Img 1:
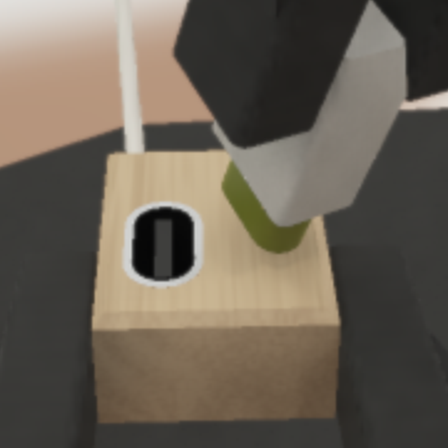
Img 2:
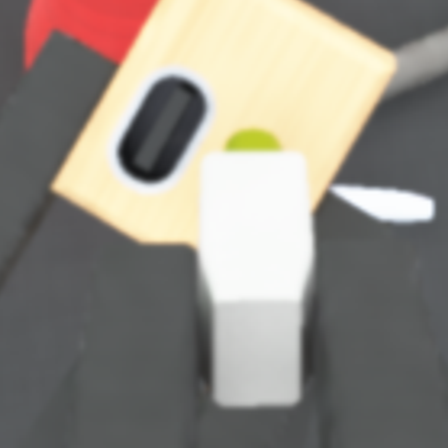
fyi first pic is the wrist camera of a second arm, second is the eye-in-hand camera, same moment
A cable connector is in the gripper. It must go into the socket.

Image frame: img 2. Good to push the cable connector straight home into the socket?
No. Swing the cable connector's back end 5.2° left and 18.6° up in the image, pivoting on its leading end. Roll it 29.6° clockwise, as seen from its back end. Shift the cable connector 11 mm left and 5 mm up in the image. Then guide it straight in.

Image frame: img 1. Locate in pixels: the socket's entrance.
[163, 242]

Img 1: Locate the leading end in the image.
[261, 210]

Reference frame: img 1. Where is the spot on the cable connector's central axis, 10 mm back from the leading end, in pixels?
[283, 157]

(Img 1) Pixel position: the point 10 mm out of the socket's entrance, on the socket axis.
[161, 175]

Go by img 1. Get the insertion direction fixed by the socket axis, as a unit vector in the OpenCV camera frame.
[0.01, 0.89, 0.46]

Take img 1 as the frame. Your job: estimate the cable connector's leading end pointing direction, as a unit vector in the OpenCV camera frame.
[-0.23, 0.73, 0.64]

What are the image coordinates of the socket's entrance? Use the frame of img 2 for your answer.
[161, 129]

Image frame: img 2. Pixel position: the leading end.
[252, 177]

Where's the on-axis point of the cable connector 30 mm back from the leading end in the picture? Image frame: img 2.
[256, 331]

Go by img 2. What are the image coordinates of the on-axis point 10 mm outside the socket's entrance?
[149, 143]

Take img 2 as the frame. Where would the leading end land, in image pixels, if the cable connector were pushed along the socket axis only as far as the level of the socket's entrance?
[255, 172]

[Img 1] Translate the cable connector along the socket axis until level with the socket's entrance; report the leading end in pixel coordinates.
[260, 233]

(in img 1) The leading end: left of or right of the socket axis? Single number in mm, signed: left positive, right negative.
-12

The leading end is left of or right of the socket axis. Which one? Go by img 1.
Right
